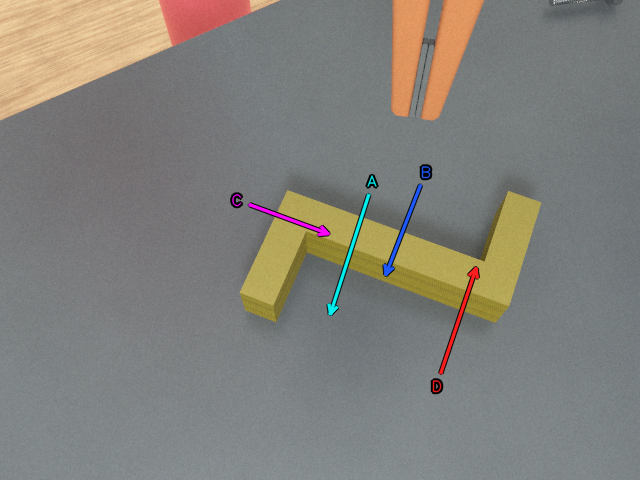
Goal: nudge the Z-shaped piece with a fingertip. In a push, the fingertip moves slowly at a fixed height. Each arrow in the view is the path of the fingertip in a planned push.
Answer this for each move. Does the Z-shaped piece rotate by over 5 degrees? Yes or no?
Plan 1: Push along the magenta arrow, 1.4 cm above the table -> No
